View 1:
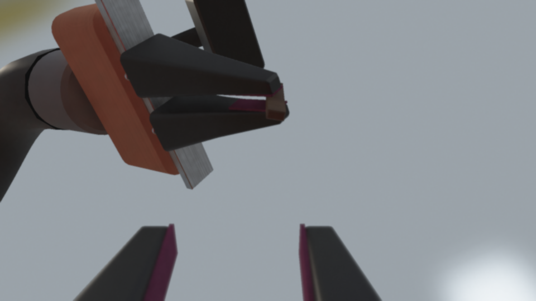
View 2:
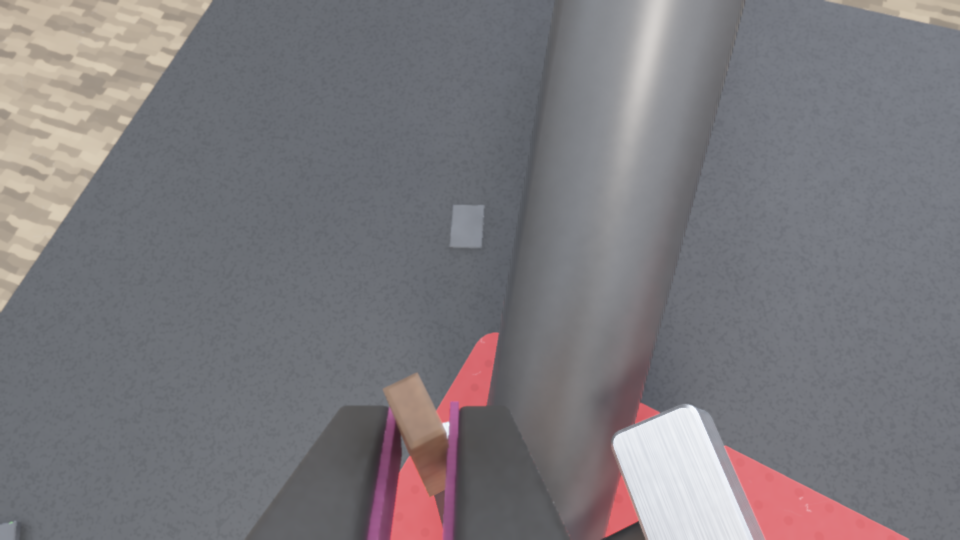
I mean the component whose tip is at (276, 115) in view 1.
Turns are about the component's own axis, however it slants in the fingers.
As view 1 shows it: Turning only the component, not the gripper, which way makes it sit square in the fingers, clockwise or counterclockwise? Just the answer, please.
Counterclockwise
